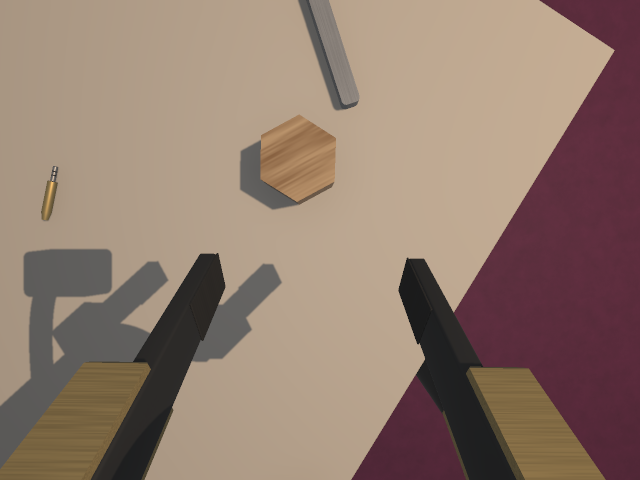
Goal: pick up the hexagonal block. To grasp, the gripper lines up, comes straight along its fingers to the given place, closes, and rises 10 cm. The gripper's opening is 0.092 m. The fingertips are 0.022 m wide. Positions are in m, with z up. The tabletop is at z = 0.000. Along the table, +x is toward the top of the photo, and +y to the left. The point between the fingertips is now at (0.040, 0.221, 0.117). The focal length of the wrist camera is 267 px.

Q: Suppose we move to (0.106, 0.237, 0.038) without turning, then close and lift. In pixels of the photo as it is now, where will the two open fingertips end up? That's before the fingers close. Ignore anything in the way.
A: (234, 170) and (350, 173)

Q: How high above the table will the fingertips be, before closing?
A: 0.038 m

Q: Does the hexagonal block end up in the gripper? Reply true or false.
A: false

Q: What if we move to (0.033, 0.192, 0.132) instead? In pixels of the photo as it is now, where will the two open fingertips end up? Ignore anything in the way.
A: (274, 290) and (474, 294)

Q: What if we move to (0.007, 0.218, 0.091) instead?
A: (243, 316) and (392, 319)
